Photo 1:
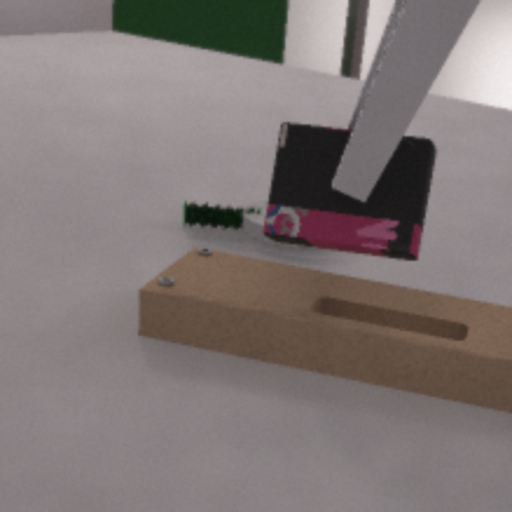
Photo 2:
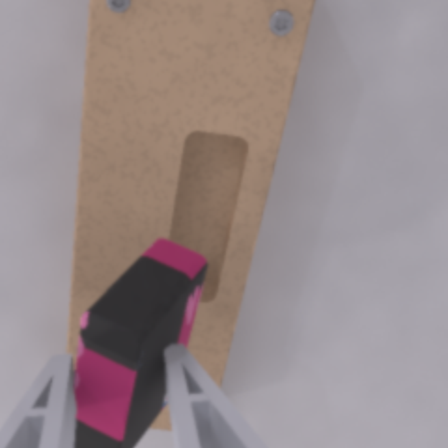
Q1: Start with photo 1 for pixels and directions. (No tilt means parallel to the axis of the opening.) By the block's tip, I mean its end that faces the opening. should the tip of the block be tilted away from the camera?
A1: yes
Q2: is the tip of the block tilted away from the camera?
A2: no
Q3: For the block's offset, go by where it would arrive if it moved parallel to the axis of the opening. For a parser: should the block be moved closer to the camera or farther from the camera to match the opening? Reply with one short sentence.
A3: It should be moved closer to the camera.
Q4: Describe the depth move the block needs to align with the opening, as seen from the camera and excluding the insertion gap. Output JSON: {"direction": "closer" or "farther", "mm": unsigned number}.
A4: {"direction": "closer", "mm": 7.8}
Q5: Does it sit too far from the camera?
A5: Yes.
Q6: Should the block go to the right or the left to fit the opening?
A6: It should go to the right.
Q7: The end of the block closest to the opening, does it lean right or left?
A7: It leans left.
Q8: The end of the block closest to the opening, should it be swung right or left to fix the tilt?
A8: It should be swung right.
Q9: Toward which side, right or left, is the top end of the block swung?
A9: right
